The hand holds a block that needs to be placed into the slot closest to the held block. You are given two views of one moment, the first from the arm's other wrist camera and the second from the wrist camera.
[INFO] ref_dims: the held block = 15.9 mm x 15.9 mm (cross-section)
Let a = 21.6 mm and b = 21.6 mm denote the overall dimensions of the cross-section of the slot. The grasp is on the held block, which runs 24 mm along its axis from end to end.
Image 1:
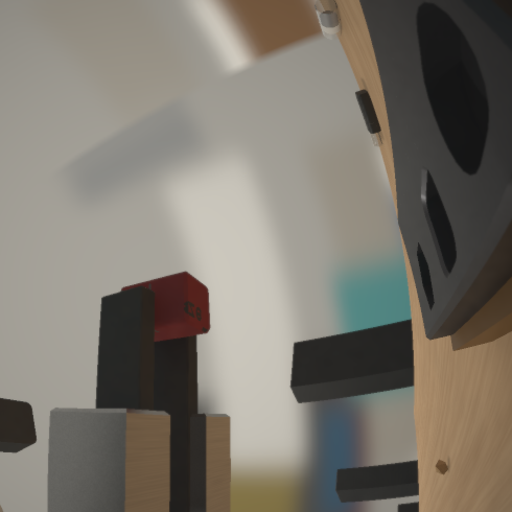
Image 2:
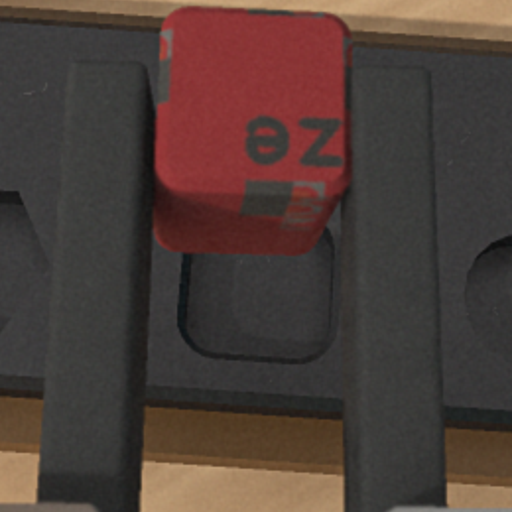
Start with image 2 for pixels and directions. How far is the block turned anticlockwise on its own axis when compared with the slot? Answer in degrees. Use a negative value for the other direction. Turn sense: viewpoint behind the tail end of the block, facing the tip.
3.2

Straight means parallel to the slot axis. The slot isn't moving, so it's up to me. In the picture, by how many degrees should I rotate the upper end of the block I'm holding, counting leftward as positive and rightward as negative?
3.9°

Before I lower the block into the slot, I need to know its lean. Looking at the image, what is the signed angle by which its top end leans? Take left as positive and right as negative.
-3.9°

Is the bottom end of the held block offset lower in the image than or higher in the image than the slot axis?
lower

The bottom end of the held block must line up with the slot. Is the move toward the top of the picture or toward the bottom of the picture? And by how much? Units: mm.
up, 3.7 mm

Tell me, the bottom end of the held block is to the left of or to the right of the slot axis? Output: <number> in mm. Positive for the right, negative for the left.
-3.1
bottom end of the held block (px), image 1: (199, 302)
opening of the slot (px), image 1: (437, 223)
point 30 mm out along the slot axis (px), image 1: (325, 253)
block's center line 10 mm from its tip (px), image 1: (170, 308)
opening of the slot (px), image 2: (260, 280)
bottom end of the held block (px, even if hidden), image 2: (237, 175)
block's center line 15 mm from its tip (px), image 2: (248, 129)
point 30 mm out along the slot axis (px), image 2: (263, 232)
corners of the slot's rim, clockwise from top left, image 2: (193, 204), (336, 214), (329, 359), (180, 349)
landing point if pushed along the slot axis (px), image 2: (238, 305)
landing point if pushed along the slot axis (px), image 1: (441, 242)
